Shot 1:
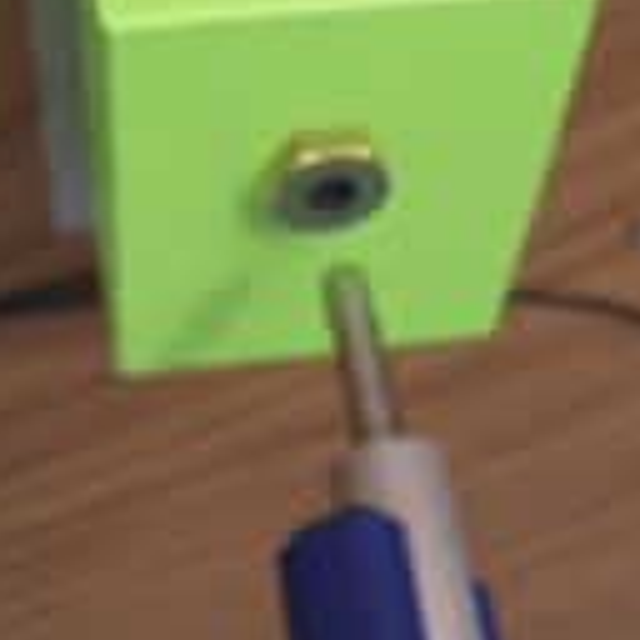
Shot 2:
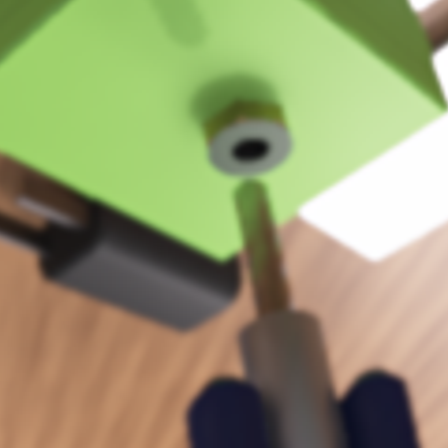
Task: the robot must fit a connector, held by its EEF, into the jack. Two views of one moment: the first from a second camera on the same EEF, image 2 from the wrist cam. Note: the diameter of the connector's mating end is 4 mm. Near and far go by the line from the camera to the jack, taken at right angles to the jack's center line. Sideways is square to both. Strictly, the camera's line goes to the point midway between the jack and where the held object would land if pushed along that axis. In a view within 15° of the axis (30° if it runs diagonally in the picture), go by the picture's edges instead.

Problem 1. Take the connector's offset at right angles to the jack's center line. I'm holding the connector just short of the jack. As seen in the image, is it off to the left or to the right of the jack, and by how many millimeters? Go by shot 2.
To the left, 0.9 mm

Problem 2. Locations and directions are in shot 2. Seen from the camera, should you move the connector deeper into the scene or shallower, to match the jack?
Deeper

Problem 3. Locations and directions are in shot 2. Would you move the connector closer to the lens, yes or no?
No

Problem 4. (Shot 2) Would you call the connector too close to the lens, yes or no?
Yes

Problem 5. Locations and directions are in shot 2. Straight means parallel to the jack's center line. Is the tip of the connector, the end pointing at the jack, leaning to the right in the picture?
No

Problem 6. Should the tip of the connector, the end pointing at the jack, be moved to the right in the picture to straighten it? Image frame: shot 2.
Yes
